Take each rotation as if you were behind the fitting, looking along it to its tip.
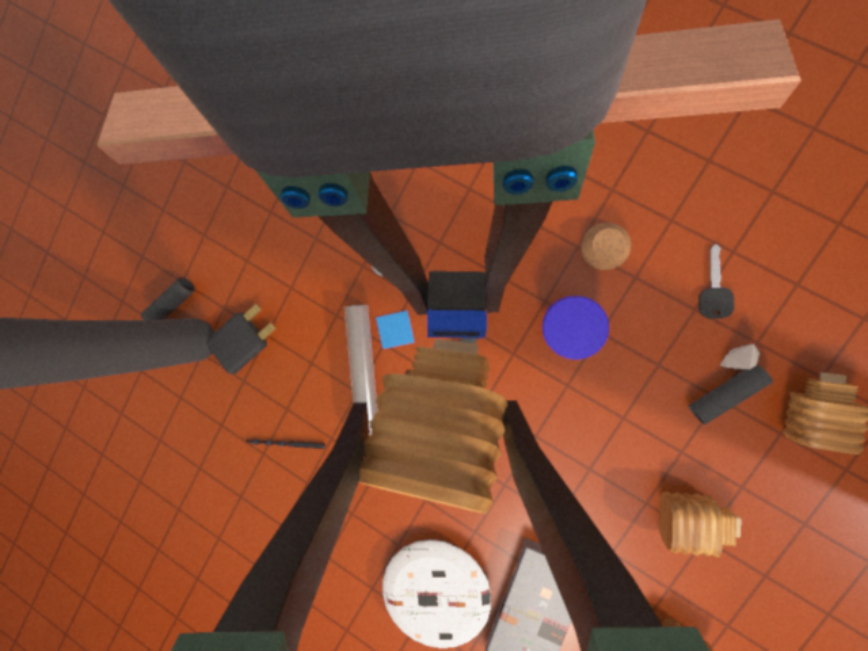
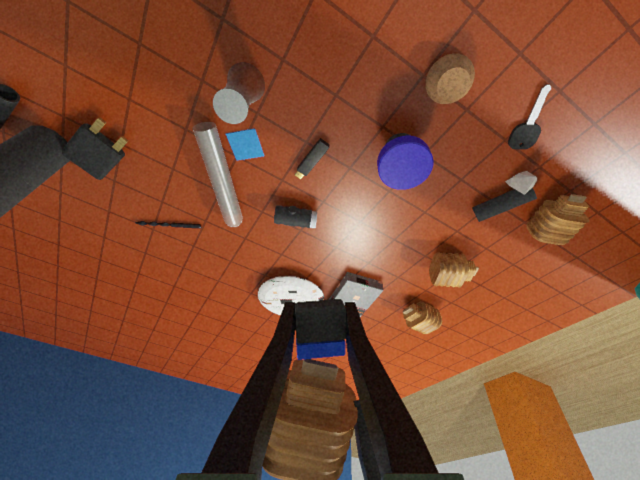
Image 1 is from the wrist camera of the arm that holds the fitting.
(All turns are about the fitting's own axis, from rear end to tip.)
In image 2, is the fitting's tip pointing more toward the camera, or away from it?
toward

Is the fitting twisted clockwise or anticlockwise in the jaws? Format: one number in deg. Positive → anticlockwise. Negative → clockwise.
12

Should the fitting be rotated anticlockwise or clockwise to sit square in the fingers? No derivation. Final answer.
clockwise
